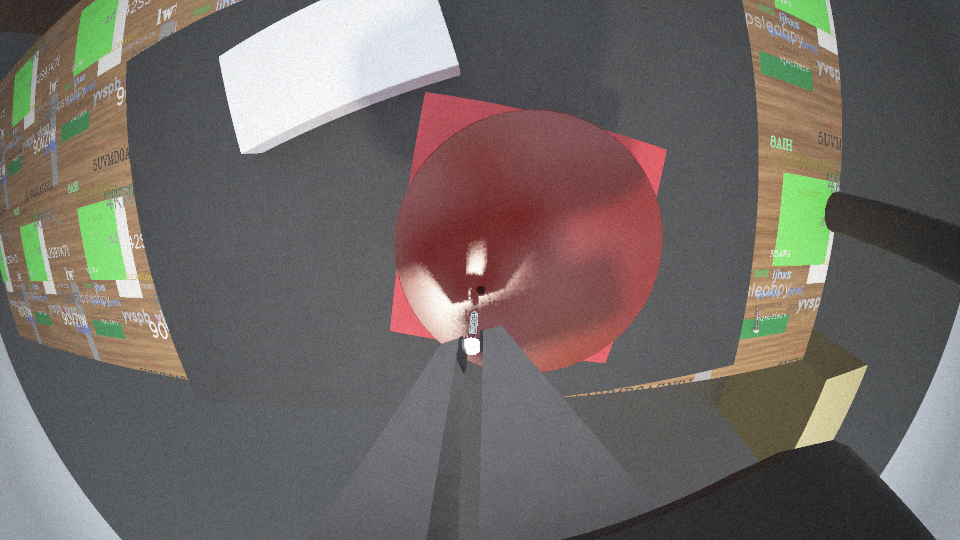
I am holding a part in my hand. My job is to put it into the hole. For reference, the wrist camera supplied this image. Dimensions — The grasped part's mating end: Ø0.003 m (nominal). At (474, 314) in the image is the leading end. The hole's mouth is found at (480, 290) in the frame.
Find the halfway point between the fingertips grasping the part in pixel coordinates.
(473, 339)

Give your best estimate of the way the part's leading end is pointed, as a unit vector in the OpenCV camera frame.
[0.02, -0.30, 0.95]

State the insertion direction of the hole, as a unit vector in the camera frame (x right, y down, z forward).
[-0.01, -0.30, 0.95]

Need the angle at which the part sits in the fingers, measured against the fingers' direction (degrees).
2

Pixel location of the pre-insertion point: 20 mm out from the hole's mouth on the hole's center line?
(481, 309)

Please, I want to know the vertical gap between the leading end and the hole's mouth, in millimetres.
6.9

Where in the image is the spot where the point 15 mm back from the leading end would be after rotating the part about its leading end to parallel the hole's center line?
(474, 330)

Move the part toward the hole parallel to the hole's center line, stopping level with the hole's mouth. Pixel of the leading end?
(474, 307)

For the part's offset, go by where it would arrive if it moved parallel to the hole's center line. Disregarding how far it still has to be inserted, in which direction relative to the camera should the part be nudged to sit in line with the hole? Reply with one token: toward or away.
toward

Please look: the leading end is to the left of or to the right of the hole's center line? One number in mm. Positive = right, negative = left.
-2.9

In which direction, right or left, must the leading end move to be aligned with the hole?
right

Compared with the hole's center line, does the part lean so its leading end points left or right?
right
